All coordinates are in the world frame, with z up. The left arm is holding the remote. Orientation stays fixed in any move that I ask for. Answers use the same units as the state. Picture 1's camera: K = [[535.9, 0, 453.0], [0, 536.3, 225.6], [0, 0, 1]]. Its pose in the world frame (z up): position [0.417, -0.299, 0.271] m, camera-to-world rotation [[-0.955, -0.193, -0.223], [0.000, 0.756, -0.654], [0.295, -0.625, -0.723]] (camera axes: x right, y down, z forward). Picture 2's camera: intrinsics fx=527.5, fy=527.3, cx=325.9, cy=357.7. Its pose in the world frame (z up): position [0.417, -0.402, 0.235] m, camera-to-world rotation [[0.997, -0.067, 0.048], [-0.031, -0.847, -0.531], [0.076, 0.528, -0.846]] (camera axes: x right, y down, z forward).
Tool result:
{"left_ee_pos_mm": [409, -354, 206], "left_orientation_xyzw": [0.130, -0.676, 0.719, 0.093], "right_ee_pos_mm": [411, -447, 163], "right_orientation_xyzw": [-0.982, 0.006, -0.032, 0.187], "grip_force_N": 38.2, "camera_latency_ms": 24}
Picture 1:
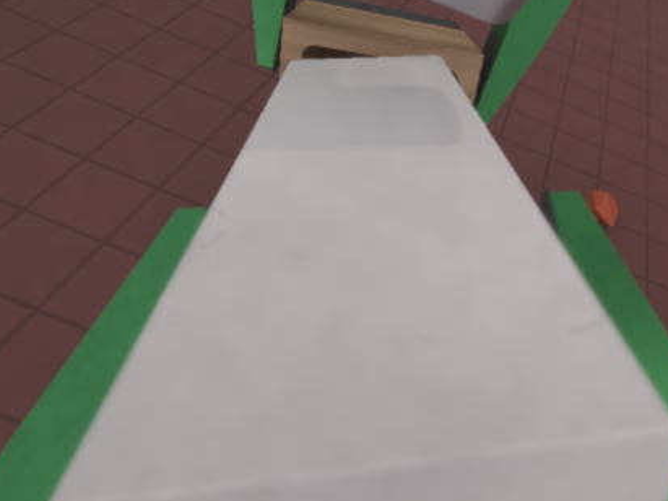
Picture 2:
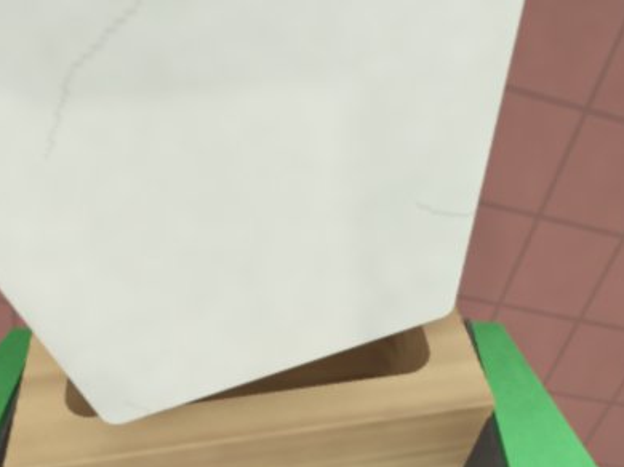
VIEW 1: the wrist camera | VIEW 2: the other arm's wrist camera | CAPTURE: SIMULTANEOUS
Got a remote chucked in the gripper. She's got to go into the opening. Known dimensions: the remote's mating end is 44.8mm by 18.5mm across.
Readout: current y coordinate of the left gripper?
-354
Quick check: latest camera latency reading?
24 ms
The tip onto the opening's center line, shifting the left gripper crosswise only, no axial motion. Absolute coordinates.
[406, -354, 205]
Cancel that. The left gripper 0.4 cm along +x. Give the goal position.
[413, -354, 206]
